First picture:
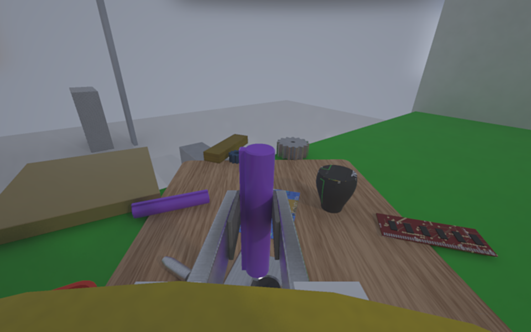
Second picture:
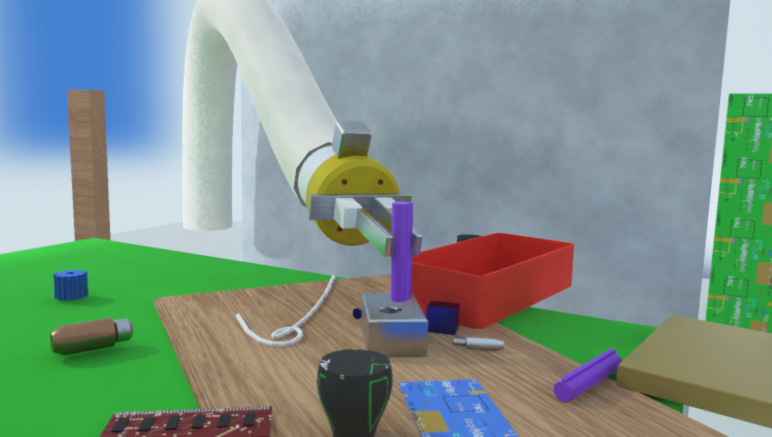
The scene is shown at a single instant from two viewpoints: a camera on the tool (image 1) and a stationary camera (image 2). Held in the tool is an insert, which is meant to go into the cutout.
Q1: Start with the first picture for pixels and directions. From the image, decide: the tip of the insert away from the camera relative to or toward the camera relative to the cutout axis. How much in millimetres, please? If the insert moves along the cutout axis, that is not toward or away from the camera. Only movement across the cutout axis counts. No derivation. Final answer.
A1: 5 mm away
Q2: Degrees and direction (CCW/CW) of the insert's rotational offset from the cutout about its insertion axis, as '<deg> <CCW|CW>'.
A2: 18 CCW
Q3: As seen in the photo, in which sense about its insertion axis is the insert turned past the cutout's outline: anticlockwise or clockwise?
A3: anticlockwise
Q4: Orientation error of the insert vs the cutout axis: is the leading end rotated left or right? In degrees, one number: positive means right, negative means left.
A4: 0
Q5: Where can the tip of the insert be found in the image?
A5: (257, 268)
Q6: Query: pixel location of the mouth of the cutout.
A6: (267, 287)
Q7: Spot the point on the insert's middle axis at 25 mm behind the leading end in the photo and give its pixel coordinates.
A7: (258, 236)
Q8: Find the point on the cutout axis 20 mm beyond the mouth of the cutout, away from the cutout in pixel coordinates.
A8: (268, 262)
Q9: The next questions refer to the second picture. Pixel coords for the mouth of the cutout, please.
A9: (389, 310)
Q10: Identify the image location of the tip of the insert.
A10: (399, 299)
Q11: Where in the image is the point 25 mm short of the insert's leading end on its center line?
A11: (400, 268)
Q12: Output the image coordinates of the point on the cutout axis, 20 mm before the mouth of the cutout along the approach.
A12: (389, 285)
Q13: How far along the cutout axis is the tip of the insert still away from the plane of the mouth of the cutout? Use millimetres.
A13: 9 mm
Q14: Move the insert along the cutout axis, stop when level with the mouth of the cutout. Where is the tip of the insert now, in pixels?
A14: (399, 311)
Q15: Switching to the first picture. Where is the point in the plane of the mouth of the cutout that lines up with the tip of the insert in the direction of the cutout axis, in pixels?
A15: (257, 279)
